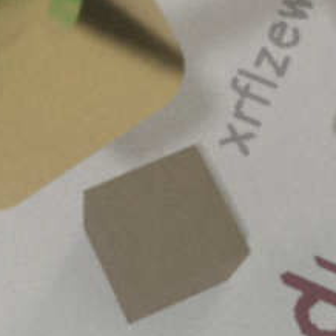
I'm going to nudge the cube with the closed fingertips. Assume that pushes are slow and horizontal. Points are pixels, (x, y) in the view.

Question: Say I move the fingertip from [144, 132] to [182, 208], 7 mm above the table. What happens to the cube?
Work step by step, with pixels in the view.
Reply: In the view, it goes mostly down.
The center of mass is at [160, 239]. Projected to the push's height, it's at [157, 247].
The push's line passes right of the center of mass.
Pushing down, right of the center of mass, turns it clockwise.
Answer: It slides, and turns clockwise by about 15° (seen from above).
